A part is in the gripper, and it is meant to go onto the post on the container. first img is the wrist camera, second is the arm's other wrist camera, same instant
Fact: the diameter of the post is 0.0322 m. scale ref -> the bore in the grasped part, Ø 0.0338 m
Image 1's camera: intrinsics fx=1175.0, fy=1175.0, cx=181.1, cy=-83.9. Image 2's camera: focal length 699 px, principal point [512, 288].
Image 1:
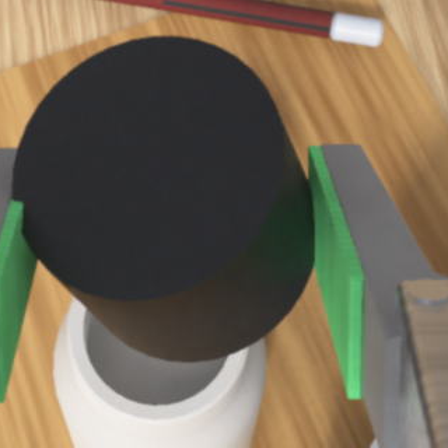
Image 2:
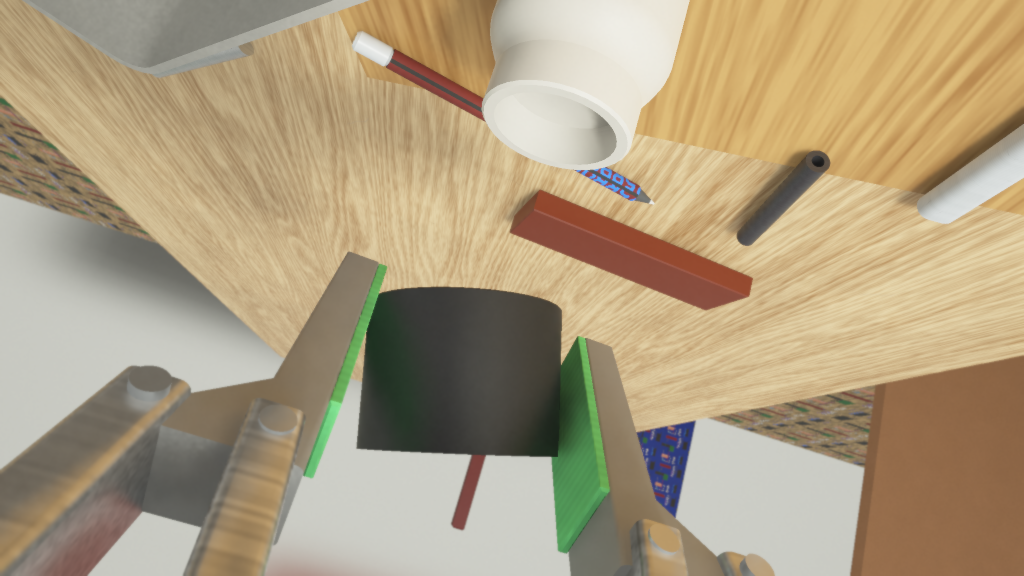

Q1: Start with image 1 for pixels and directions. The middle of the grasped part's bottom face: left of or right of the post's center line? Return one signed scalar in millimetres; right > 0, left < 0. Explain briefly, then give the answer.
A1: Leading end at [196, 234], post at [158, 326]
Gap along the axis ≈ 41.8 mm
Pushed straight on, it lands at [193, 321]
Its miss has a component of 35.1 px right
Scale that way ≈ 5.7 px/mm
Offset = 35.1 / 5.7 = 6.2 mm
Final answer: 6.2
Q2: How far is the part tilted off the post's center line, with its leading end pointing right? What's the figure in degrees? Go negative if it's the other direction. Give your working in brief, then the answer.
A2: Leading end at [196, 234]
20 mm back along its center line: [159, 180]
If it were straight, that would be at [197, 180]
The difference has a component of 38.2 px left
At about 7.51 px/mm, that's 38.2 / 7.51 = 5.1 mm
Its rear end leans asin(5.1 / 20) = 15° that way, so its leading end points right
Final answer: 15
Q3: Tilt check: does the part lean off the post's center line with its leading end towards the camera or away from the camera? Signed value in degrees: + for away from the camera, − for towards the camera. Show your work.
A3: Leading end at [196, 234]
20 mm back along its center line: [159, 180]
If it were straight, that would be at [197, 180]
The difference has a component of 2.1 px away from the camera
At about 7.09 px/mm, that's 2.1 / 7.09 = 0.3 mm
Its rear end leans asin(0.3 / 20) = 1° that way, so its leading end points towards the camera
Final answer: -1
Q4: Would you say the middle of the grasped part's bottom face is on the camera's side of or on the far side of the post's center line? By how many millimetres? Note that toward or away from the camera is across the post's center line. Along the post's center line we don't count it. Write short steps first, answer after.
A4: Image 1: leading end at [196, 234], post at [158, 326]
Image 2: leading end at [466, 307], post at [554, 131]
Let g be the gap along the axis, d the offset away from image 1's camera, and s the offset to the right in image 1
s ≈ 6.2 mm
In image 1 it looks 12.3 mm out along the axis: 0.28 g + 0.96 d - 0.05 s = 12.3
In image 2 it looks 36.1 mm out along the axis: 0.87 g + 0.49 d - 0.1 s = 36.1
Solving: g = 41.7 mm, d = 1.0 mm
Final answer: 1.0 mm to the far side
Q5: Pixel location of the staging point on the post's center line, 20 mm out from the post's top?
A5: [156, 289]
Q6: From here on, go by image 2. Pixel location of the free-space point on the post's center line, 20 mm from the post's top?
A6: [528, 216]
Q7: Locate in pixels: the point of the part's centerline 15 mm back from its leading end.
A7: [461, 386]
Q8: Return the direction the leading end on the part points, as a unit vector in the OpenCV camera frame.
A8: [0.04, -0.98, 0.22]
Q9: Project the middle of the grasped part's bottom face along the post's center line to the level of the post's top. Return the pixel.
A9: [526, 121]
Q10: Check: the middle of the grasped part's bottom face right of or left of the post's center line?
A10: Left
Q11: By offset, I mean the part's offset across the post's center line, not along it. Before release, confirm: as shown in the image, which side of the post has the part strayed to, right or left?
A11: Left
